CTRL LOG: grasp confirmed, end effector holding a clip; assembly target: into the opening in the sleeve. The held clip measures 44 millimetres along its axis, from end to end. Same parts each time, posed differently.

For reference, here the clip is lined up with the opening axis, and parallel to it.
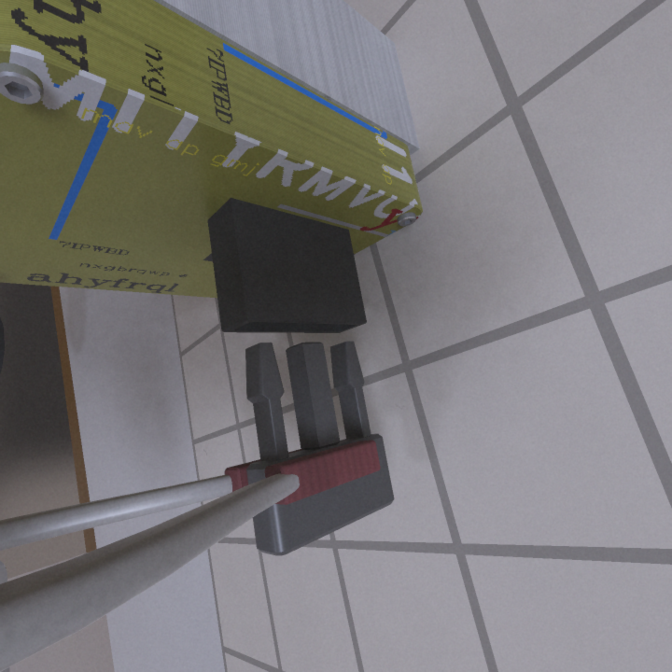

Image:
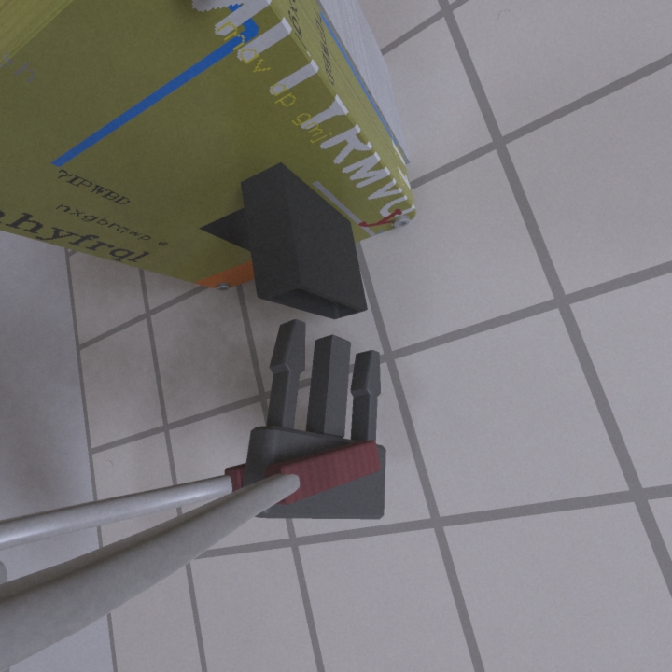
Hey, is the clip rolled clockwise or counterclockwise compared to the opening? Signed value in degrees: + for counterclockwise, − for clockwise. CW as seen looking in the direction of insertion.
20

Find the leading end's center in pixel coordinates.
(333,339)

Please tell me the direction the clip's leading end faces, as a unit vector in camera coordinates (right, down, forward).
[0.08, -0.93, 0.35]

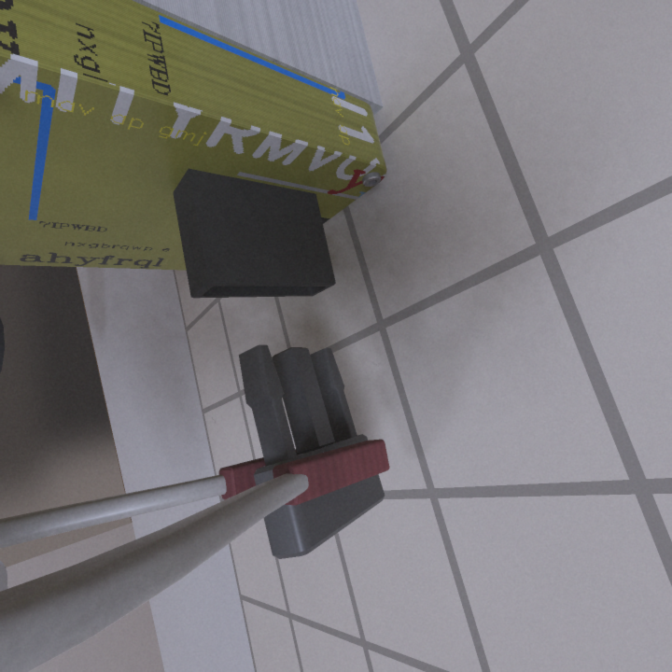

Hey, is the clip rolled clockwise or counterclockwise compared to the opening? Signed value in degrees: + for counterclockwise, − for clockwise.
-19

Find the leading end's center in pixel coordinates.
(289,351)

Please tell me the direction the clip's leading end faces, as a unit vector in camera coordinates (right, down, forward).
[-0.29, -0.93, 0.23]

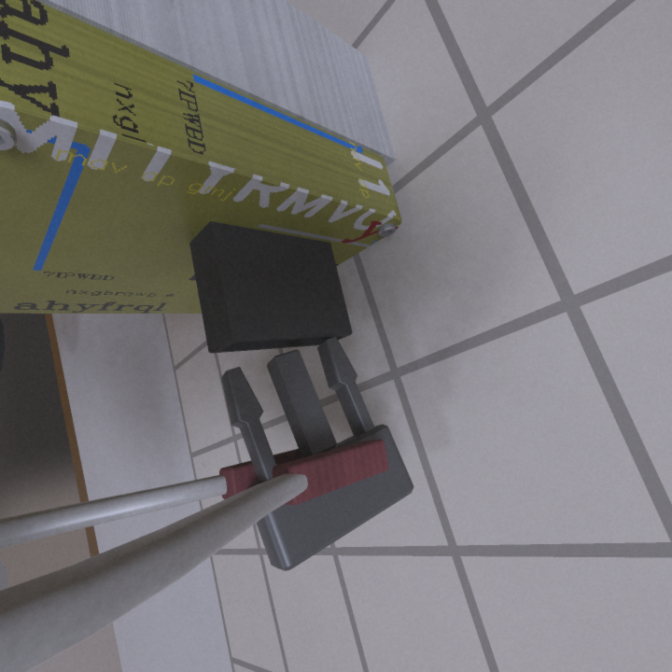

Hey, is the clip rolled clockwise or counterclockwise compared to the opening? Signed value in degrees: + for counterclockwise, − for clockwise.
16

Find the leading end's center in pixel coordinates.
(281,356)

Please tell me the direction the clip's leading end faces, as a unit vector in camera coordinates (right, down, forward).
[-0.39, -0.91, 0.17]

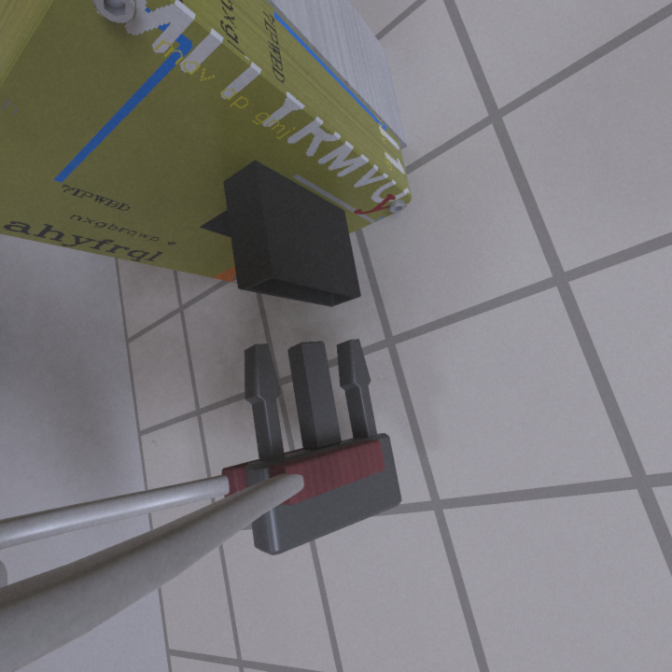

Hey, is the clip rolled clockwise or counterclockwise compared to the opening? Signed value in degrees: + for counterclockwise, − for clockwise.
20

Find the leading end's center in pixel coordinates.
(305,344)

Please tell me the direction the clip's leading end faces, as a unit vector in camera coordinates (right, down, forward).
[-0.17, -0.97, 0.18]

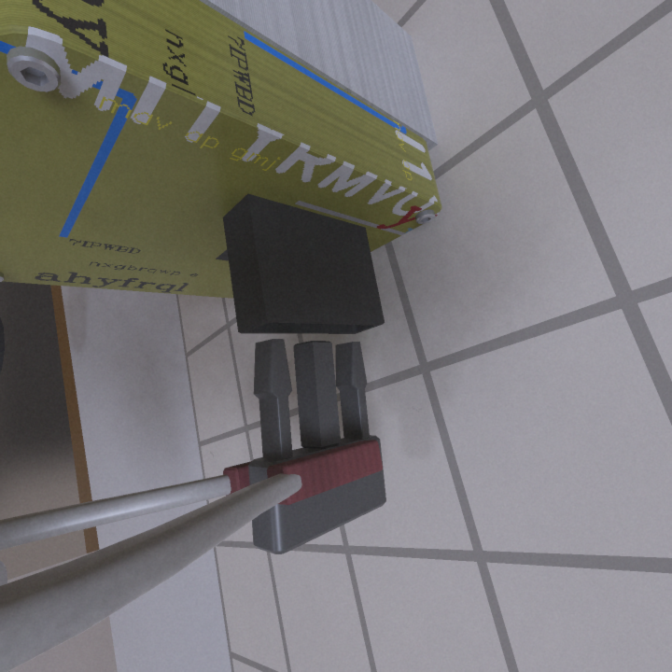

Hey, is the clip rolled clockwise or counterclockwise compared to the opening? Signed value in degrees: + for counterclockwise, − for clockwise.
-4

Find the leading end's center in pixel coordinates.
(312,342)

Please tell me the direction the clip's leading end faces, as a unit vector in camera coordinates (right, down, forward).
[-0.09, -0.99, 0.13]

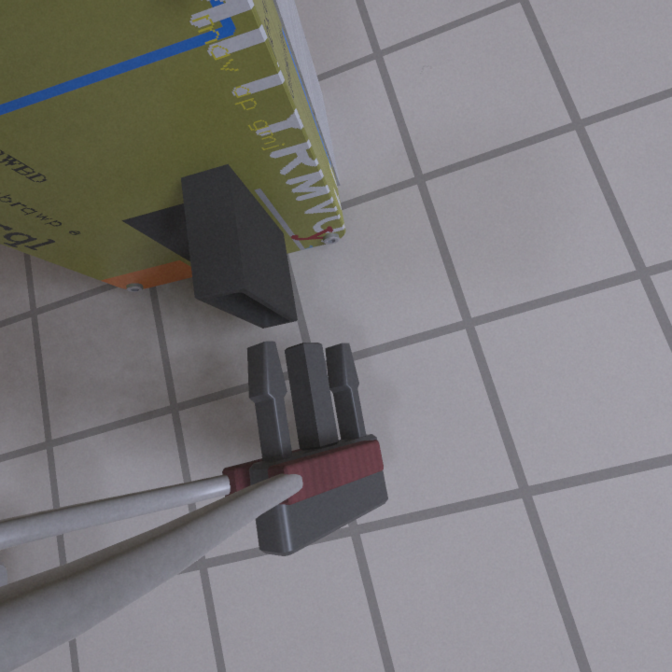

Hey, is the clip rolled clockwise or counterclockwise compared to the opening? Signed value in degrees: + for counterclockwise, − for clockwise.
30

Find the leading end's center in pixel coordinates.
(303,345)

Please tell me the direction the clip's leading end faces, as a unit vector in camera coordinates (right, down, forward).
[-0.17, -0.97, 0.18]

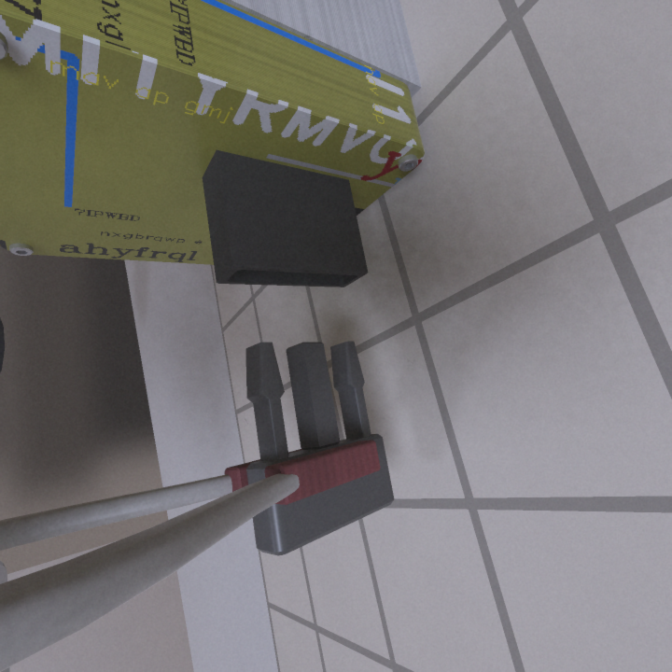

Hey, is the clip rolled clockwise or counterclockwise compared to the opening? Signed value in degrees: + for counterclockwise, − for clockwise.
-9

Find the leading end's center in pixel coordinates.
(304,344)

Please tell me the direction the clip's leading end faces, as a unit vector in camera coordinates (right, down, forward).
[-0.17, -0.97, 0.18]
